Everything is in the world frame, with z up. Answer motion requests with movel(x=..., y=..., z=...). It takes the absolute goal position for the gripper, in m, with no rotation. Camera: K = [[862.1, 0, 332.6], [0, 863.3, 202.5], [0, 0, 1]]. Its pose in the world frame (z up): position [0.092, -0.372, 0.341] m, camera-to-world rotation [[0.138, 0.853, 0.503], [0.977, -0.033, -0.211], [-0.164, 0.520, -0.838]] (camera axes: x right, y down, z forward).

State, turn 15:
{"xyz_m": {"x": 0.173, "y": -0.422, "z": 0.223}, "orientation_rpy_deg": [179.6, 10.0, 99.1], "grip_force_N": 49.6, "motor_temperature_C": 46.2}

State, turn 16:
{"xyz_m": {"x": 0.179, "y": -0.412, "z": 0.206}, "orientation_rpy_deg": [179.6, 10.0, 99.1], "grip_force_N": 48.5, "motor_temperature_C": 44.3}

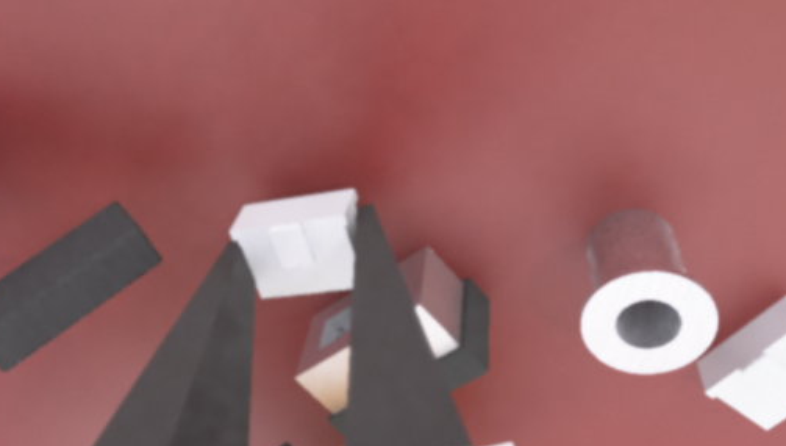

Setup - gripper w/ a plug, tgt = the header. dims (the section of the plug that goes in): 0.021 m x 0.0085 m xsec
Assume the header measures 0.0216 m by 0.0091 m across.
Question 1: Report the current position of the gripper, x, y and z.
{"x": 0.179, "y": -0.412, "z": 0.206}
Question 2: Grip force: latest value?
48.5 N
